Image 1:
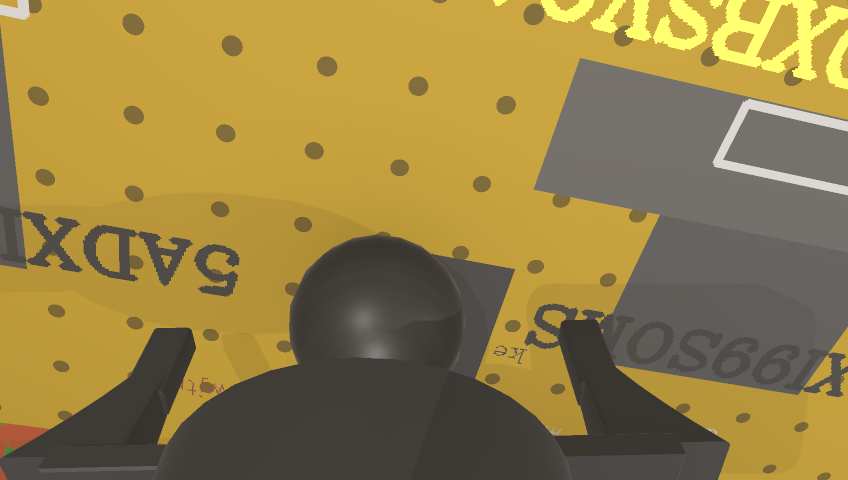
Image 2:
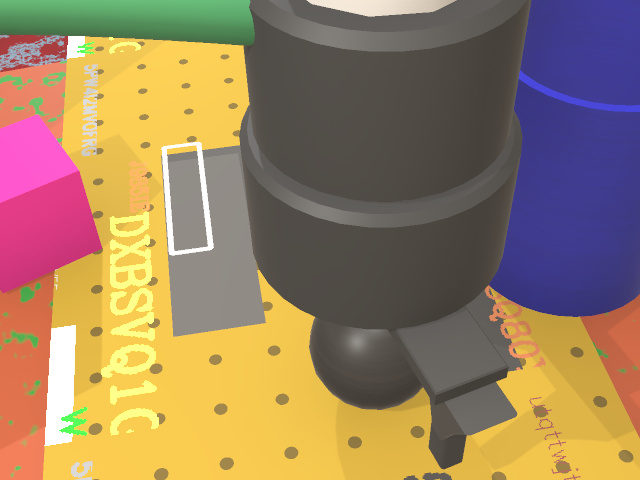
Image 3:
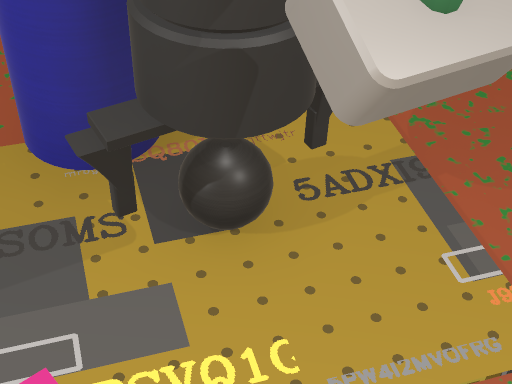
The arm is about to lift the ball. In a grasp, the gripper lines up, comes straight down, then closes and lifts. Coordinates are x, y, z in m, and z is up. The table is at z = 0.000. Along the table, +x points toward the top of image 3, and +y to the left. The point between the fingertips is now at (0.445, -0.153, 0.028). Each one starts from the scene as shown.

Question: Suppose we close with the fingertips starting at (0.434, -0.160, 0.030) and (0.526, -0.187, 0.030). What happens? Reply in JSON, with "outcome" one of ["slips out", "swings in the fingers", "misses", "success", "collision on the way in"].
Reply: {"outcome": "collision on the way in"}

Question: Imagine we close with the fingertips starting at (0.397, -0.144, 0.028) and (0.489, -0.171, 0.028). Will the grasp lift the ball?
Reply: Yes

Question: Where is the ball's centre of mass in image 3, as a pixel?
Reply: (225, 182)

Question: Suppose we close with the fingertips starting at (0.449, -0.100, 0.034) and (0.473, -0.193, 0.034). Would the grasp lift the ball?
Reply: No.

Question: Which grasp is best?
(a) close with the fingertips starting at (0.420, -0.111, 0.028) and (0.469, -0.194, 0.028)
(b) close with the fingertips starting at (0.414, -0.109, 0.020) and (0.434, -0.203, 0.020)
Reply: (a)

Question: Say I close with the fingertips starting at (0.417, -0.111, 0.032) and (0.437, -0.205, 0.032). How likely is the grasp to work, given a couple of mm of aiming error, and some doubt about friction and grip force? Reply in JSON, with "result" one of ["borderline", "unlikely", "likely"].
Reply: {"result": "unlikely"}

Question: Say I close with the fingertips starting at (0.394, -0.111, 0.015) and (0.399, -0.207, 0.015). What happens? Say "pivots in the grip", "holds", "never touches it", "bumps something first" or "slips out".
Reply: never touches it

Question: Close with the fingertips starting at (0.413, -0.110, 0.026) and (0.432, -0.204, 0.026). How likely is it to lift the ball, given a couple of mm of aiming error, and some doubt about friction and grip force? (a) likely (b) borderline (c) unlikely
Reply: c

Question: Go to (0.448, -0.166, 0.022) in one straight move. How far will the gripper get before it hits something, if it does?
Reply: All the way

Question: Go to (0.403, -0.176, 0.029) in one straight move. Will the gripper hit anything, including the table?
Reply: No.

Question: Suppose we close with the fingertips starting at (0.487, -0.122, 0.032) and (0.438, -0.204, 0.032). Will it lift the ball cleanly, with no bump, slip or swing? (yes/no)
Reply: no

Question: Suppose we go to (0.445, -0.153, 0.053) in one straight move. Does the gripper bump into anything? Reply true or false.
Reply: false
